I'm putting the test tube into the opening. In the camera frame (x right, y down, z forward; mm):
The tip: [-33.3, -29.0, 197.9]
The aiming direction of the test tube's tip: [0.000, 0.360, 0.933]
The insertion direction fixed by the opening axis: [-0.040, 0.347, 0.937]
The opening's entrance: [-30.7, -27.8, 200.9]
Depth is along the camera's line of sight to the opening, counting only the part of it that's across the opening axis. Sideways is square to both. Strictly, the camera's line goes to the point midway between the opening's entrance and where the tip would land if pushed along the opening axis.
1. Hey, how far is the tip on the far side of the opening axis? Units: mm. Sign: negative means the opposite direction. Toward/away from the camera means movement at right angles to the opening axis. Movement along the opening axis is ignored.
+0.8

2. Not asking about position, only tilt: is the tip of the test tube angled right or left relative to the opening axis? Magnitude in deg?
2° right

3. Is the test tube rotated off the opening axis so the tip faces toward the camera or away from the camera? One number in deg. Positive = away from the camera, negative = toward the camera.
-1

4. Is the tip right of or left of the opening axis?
left
